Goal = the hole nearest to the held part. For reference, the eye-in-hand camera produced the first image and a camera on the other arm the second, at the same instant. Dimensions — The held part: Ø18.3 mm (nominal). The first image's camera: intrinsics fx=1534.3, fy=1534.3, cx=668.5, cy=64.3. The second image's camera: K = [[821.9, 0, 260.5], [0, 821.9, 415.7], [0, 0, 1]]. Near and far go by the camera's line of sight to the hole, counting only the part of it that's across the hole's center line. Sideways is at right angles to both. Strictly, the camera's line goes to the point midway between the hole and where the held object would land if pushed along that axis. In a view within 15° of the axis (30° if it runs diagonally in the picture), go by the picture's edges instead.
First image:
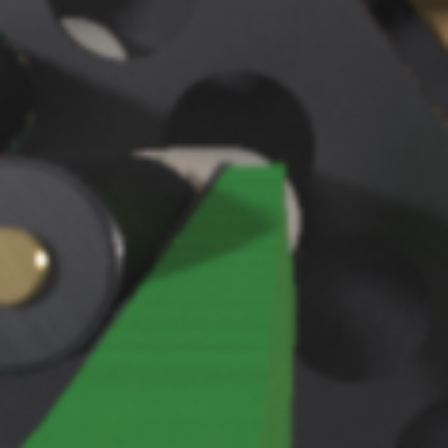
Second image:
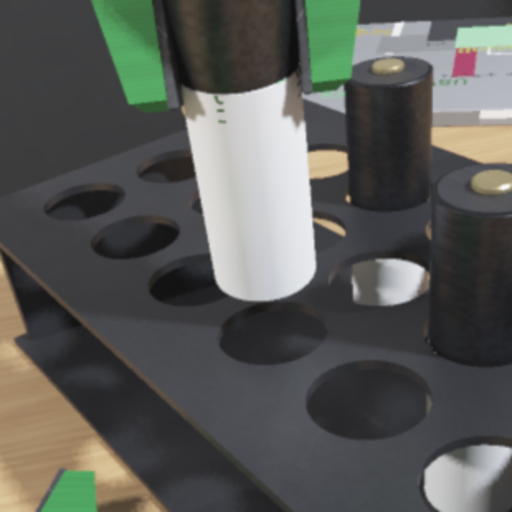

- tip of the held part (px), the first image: [226, 222]
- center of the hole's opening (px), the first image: [238, 146]
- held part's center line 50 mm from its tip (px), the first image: [77, 252]
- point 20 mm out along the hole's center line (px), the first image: [192, 164]
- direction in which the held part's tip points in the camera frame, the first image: [-0.01, 0.05, 1.00]
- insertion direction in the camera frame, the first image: [-0.01, -0.05, 1.00]
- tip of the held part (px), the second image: [265, 271]
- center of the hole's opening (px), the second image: [272, 331]
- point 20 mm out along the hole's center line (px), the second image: [259, 231]
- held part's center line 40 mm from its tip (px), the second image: [236, 50]
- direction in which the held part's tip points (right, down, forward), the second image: [0.11, 0.69, 0.72]
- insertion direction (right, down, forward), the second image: [0.11, 0.76, 0.64]
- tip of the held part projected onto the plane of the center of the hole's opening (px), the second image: [269, 305]
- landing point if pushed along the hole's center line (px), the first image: [241, 213]
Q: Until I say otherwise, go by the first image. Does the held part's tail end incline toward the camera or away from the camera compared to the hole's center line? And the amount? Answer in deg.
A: toward, 3°
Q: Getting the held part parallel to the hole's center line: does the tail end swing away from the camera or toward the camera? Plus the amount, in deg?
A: away, 3°
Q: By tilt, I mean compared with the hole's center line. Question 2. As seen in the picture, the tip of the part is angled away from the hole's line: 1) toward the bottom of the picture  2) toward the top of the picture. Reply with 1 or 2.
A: 1
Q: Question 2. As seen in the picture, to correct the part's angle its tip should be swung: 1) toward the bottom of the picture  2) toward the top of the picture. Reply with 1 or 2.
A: 2
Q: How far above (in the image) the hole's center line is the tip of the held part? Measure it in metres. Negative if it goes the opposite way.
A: -0.0080
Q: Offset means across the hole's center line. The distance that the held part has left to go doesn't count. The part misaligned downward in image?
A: Yes
